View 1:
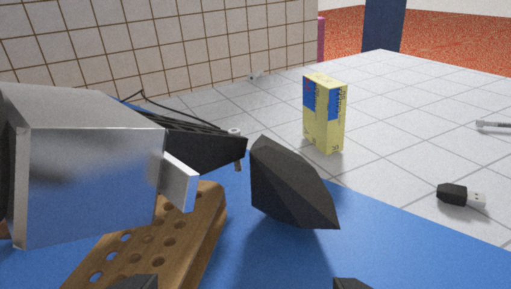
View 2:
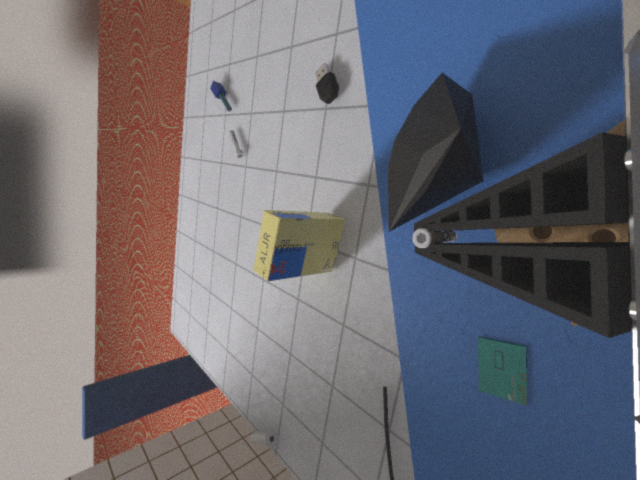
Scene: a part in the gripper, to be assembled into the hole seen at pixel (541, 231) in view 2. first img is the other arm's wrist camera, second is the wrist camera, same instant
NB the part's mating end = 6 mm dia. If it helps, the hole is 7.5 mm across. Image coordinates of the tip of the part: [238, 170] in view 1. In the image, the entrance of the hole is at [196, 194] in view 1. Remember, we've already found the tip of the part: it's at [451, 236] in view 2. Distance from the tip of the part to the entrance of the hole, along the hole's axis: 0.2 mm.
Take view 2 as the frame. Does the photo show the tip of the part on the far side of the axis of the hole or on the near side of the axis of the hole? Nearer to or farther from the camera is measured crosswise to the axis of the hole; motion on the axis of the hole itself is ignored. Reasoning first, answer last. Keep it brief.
View 2: tip at [451, 236], hole at [541, 231]
View 1: tip at [238, 170], hole at [196, 194]
Let g be the gap along the axis, d the offset away from view 2's camera, and s the offset downward in view 2
s ≈ -0.1 mm
In view 2 it looks 40.0 mm out along the axis: 0.16 g + 0.99 d = 40.0
In view 1 it looks 11.7 mm out along the axis: 0.8 g + 0.29 d + 0.52 s = 11.7
Solving: g = 0.0 mm, d = 40.4 mm
=> Far side
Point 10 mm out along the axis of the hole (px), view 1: [194, 183]
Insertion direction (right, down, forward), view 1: [0.07, 0.87, 0.49]
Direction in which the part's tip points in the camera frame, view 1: [0.07, 0.87, 0.49]
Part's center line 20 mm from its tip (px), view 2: [435, 237]
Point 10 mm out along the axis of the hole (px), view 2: [537, 231]
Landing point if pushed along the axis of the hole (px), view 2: [451, 236]
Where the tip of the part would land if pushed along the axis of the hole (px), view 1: [238, 170]
